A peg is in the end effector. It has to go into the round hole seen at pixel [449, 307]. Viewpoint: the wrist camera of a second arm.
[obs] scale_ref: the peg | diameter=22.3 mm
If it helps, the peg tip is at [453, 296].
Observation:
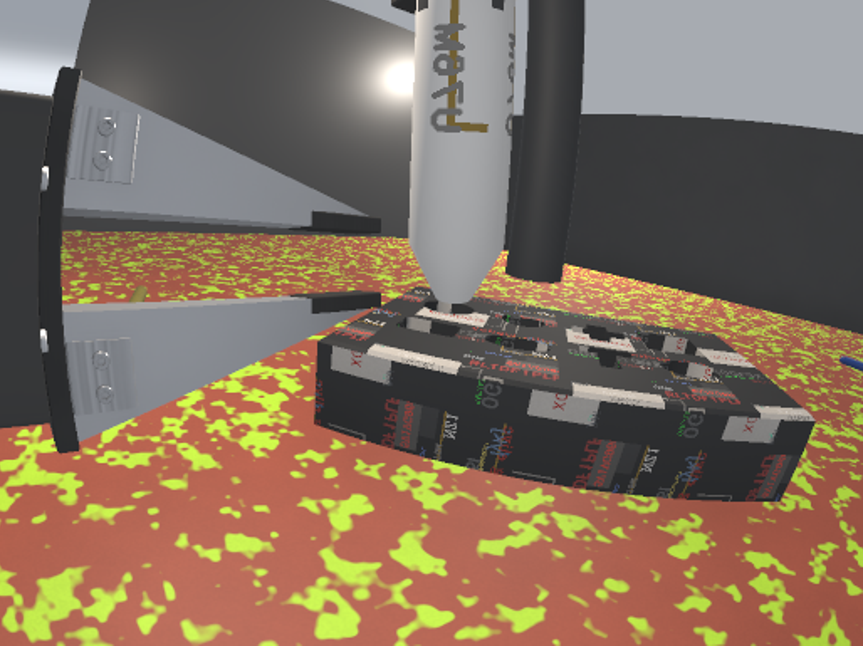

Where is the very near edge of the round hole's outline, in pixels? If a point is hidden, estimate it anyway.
[448, 314]
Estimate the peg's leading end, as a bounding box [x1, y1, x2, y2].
[435, 290, 471, 303]
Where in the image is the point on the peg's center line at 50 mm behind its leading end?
[463, 84]
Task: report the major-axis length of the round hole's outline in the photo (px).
51 px
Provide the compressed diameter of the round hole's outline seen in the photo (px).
12 px
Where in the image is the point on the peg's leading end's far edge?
[453, 290]
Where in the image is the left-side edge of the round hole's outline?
[423, 304]
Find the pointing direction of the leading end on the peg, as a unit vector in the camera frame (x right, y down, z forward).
[-0.03, 0.96, 0.27]
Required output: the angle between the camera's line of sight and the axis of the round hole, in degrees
76°
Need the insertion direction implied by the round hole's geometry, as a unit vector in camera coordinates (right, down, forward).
[-0.12, 0.98, 0.13]
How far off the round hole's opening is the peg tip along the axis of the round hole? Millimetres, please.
24 mm
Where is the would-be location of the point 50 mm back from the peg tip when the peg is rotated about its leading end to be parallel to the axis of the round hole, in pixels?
[478, 92]
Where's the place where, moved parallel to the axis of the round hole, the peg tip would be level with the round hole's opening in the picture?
[440, 387]
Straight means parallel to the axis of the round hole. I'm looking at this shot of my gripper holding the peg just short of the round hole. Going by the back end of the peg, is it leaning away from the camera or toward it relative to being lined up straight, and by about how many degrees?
Toward the camera, 9°
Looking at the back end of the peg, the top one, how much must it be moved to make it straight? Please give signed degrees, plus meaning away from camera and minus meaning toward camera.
+9°
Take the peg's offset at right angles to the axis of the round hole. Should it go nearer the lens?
No
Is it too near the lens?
Yes
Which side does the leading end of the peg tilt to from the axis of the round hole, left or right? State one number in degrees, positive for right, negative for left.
4
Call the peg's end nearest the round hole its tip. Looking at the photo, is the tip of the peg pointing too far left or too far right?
It's pointing too far right.
